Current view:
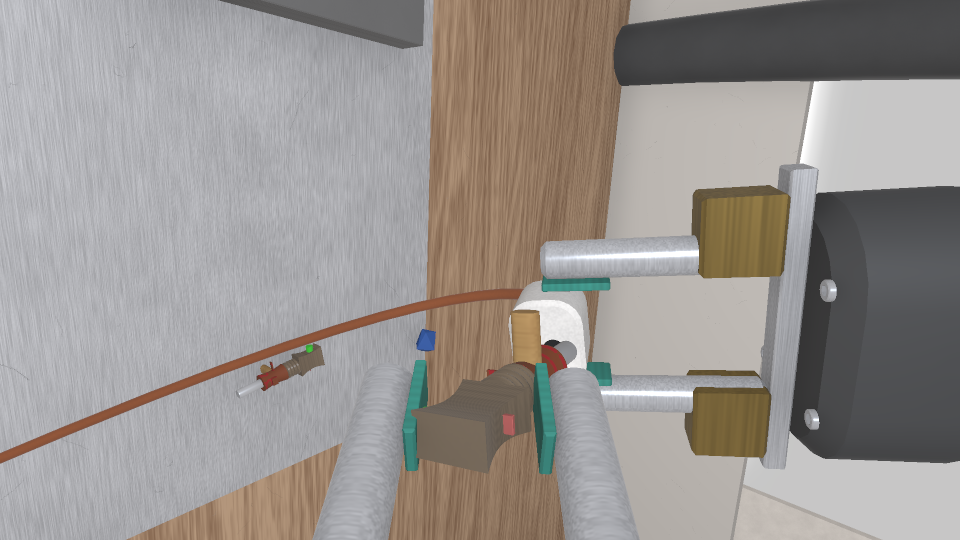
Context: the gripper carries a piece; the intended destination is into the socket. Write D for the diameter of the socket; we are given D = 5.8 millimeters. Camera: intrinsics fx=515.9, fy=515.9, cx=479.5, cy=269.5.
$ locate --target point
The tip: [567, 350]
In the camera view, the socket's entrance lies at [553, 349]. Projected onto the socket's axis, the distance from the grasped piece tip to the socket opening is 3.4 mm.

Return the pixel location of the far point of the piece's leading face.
[564, 360]
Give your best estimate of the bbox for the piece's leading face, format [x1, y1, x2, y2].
[557, 340, 577, 361]
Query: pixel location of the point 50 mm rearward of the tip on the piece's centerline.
[469, 424]
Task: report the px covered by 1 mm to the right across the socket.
3.8
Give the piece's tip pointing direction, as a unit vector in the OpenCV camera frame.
[0.49, -0.12, 0.86]
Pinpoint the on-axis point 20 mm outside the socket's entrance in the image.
[542, 389]
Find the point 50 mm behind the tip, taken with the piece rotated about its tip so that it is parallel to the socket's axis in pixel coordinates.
[536, 488]
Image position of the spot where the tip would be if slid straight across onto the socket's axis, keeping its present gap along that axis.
[551, 355]
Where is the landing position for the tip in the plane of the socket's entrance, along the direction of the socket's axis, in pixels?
[568, 344]
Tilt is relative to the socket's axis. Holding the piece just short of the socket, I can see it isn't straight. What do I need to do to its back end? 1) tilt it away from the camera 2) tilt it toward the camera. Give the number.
1
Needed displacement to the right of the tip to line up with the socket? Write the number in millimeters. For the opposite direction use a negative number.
-3.5
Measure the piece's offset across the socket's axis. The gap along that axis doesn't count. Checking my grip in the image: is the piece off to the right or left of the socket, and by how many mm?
Right, 3.5 mm
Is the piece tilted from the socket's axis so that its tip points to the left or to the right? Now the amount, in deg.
right, 16°
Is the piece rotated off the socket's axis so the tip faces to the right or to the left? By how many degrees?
right, 16°
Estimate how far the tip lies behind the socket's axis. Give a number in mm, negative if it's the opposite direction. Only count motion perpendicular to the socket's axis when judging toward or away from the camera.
-2.5
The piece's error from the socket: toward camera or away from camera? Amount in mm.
Toward camera, 2.5 mm.
